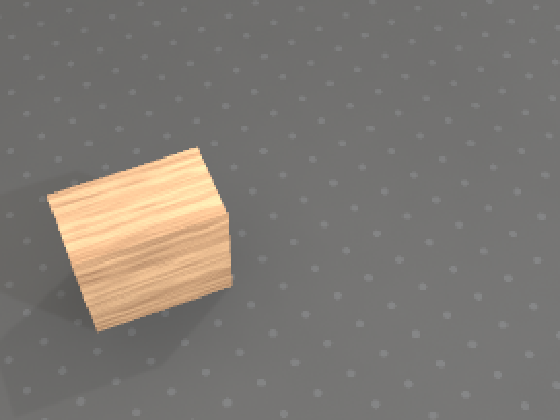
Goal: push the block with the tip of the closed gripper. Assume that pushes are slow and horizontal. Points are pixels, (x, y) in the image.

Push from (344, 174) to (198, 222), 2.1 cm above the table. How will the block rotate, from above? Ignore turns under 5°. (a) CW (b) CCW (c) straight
c

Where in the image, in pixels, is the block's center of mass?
(145, 243)

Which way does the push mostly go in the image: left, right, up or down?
left
